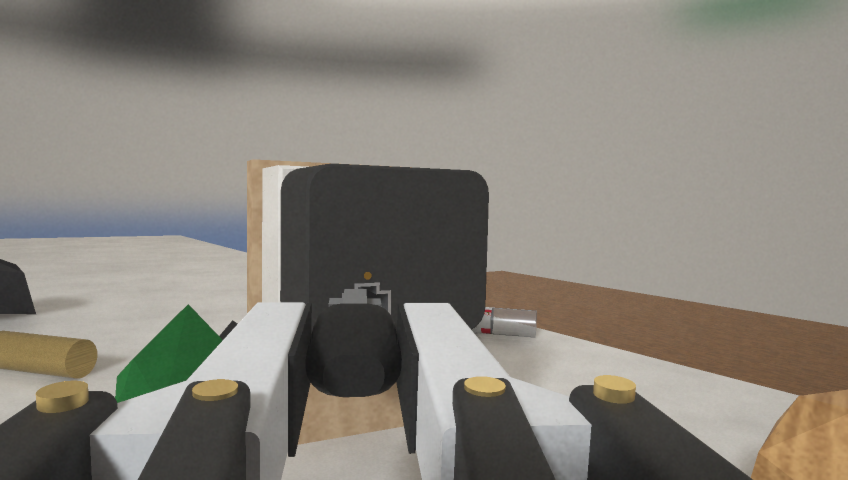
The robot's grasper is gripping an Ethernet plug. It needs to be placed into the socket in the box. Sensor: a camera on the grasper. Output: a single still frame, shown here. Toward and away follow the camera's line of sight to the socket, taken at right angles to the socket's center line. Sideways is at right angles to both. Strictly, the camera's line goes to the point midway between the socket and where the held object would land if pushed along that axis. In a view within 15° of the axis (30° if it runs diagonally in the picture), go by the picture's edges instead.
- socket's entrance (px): (366, 307)
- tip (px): (354, 311)
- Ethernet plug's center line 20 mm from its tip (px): (354, 338)
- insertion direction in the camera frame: [-0.44, -0.07, 0.89]
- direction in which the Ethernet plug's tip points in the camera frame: [-0.11, -0.14, 0.98]
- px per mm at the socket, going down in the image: 3.9
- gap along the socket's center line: 14 mm
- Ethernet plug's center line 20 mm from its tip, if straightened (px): (388, 330)

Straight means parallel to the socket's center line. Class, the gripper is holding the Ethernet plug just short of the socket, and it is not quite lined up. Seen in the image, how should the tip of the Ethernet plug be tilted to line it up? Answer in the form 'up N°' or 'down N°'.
down 13°

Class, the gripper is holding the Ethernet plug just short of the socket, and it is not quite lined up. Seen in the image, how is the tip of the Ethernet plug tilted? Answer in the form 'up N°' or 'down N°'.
up 13°

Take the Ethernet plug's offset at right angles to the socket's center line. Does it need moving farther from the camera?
Yes.

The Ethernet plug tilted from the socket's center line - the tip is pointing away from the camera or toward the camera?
away

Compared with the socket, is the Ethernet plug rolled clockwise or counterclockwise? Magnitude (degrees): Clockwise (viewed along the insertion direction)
0°

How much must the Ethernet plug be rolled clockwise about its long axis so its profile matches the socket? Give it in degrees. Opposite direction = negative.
0
